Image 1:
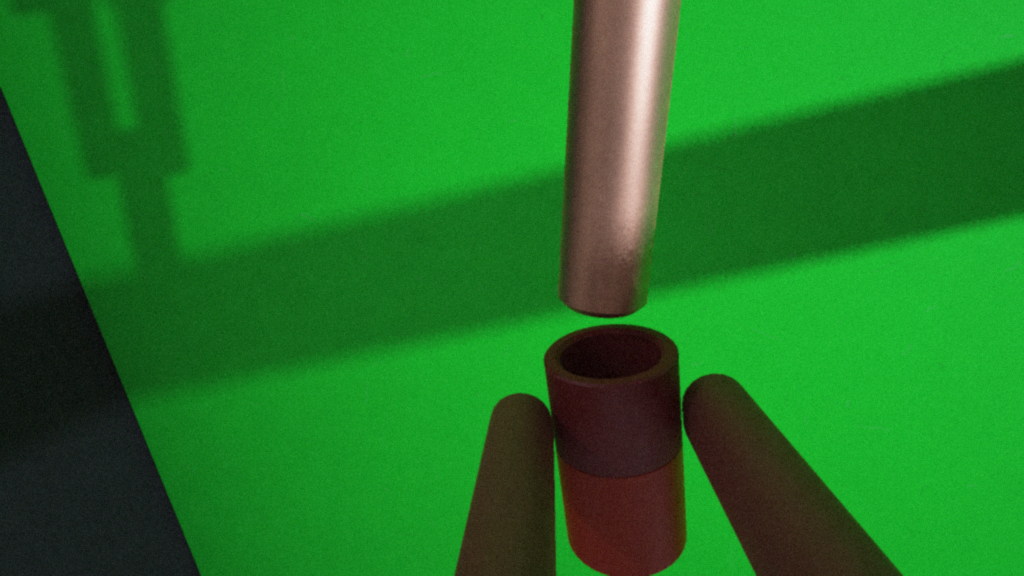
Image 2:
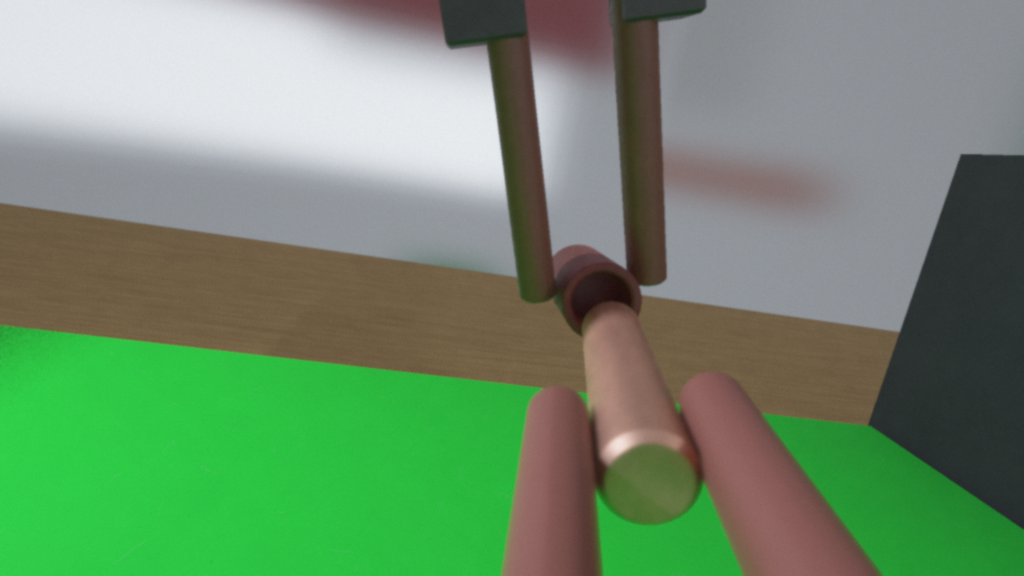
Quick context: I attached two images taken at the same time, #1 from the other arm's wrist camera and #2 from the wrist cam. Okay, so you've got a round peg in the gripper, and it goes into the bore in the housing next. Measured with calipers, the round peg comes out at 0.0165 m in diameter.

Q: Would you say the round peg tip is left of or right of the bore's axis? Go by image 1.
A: left
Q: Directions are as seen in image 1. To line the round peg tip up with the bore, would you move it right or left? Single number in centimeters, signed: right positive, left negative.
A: 0.1
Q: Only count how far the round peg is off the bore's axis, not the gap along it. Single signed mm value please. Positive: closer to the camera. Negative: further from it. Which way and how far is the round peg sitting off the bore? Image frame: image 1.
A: -6
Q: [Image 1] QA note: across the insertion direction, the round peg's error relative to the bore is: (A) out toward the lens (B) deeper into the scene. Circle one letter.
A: B
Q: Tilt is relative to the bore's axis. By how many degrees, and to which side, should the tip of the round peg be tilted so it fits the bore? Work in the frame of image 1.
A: 9° to the right
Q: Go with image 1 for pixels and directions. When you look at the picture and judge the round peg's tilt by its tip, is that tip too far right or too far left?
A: The tip is too far left.
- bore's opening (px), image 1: (609, 351)
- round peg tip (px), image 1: (601, 303)
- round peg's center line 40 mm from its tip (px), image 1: (620, 77)
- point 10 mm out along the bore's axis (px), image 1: (604, 300)
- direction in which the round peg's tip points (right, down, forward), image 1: [-0.02, 0.94, 0.35]
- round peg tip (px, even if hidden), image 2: (610, 328)
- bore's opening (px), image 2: (602, 302)
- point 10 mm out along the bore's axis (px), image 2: (610, 310)
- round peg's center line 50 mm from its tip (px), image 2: (629, 400)
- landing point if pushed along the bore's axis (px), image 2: (605, 321)
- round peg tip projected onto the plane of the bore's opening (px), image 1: (604, 337)
